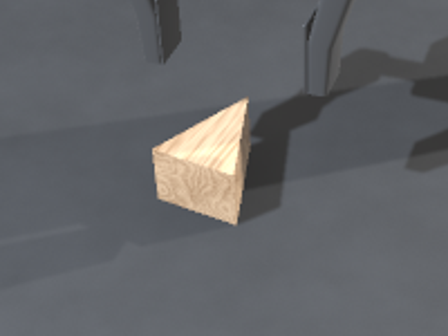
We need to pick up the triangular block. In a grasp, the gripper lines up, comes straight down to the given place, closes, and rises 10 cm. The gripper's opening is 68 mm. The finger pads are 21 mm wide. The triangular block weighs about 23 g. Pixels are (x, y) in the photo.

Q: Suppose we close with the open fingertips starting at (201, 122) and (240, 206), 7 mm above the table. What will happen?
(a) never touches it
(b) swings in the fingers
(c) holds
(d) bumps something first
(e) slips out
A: d
